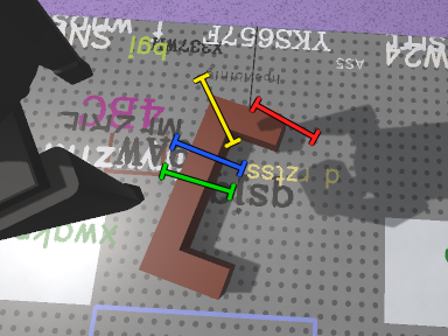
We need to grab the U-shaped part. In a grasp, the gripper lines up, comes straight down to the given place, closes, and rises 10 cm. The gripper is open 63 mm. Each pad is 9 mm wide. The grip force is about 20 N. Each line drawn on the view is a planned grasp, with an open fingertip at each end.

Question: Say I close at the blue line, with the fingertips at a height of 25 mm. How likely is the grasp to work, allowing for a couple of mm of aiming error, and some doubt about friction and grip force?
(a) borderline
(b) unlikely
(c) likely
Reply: c
